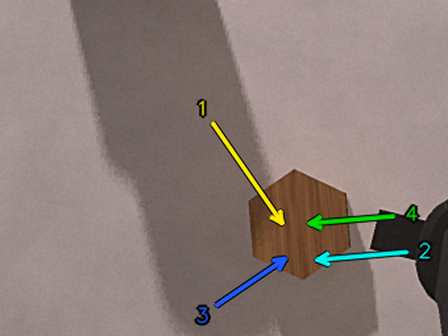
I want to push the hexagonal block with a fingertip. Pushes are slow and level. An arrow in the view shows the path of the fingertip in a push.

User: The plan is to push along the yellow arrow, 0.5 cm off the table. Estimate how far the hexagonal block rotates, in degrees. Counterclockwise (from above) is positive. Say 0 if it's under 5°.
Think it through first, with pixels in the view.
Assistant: The push goes from (213, 123) to (282, 223).
In the view, it goes mostly down.
The center of mass is at (300, 224).
The push's line passes left of the center of mass.
Pushing down, left of the center of mass, turns it counterclockwise.
Answer: 16
